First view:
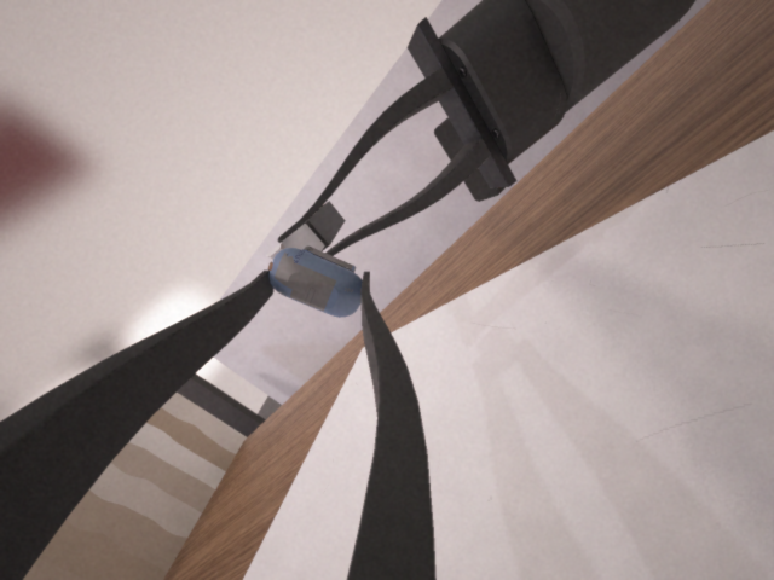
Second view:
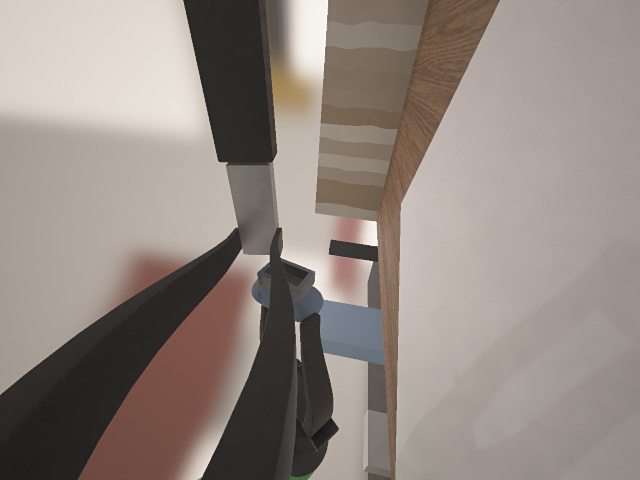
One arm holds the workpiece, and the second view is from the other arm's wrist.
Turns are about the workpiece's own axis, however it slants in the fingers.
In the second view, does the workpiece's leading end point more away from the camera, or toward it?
toward
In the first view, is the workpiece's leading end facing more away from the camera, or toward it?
away
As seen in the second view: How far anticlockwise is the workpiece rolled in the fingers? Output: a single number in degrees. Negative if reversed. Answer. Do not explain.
24
